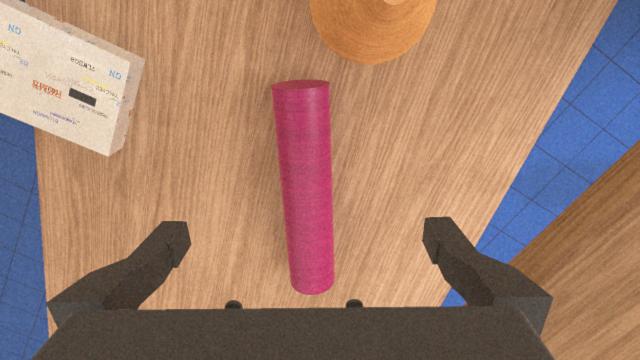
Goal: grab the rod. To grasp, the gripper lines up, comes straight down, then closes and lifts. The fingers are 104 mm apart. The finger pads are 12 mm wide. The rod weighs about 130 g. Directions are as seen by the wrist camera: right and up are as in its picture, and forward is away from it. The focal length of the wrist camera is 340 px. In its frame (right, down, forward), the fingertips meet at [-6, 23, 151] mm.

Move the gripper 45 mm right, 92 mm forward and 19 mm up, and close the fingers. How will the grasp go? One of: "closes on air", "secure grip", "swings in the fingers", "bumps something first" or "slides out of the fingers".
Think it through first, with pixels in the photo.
Open fingertips: [301, 187] and [447, 184]
Their height above the table: 11 mm
Way in: a finger hits the rod at [298, 195].
Answer: bumps something first

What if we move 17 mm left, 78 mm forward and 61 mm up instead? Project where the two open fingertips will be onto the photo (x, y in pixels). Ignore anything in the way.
[208, 125] and [362, 121]

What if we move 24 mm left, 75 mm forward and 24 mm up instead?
[195, 179] and [351, 176]
